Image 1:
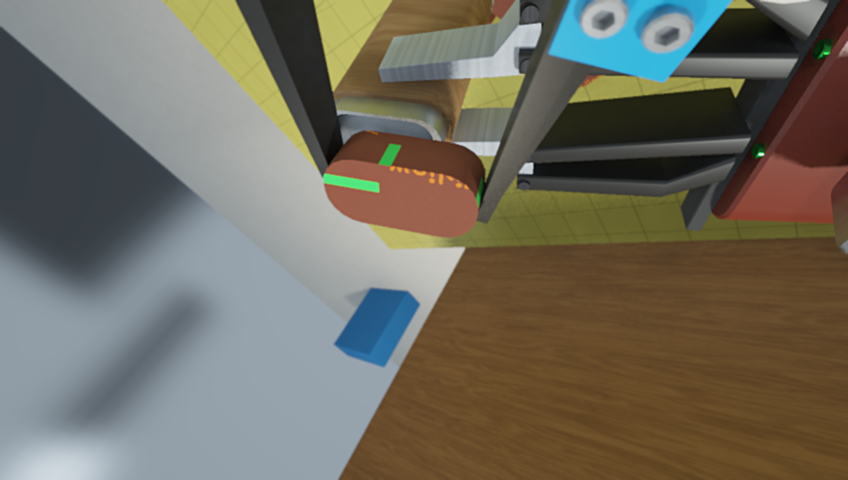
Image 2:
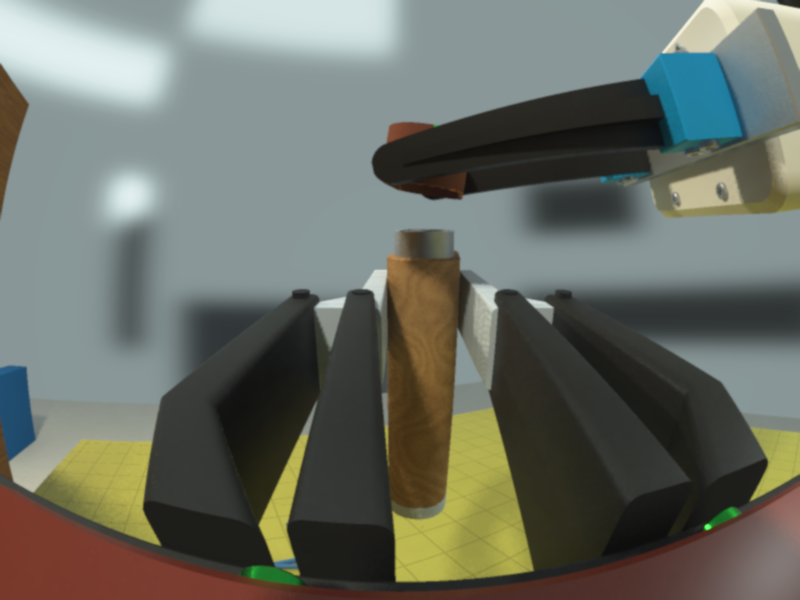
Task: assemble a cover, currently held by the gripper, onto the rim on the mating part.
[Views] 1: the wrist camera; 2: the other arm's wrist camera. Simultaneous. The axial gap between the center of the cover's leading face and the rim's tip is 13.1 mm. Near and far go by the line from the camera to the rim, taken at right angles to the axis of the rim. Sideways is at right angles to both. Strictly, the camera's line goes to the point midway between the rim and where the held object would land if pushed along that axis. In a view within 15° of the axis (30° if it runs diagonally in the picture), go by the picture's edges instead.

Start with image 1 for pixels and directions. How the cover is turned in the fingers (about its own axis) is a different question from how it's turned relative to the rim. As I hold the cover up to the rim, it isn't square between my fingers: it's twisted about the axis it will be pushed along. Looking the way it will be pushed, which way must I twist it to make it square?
Clockwise

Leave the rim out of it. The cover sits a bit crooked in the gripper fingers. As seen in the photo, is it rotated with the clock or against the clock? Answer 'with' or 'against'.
against

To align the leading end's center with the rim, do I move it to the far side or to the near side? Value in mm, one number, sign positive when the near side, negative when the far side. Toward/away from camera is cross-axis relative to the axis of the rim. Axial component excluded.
-6.3

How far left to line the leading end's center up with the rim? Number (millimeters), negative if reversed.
+13.6

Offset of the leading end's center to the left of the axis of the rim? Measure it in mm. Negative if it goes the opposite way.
-13.6

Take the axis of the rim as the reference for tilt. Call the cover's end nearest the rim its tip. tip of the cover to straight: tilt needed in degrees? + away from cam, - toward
-8°

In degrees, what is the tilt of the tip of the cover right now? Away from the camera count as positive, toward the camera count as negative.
+8°

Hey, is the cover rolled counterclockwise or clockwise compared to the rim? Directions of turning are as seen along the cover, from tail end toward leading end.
Clockwise

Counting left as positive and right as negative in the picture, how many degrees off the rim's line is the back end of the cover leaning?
3°

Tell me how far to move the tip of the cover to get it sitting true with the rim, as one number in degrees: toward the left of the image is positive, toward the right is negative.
3°
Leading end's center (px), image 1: (413, 168)
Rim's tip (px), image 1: (381, 138)
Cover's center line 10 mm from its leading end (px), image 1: (404, 187)
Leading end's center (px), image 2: (425, 191)
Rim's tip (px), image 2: (426, 230)
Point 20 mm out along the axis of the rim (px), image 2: (426, 175)
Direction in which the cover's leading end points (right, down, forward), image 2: [-0.15, 0.96, 0.23]
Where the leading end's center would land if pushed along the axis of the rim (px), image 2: (425, 231)
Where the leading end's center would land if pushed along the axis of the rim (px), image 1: (422, 142)

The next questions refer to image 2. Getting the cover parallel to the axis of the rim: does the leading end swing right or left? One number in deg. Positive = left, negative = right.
-8
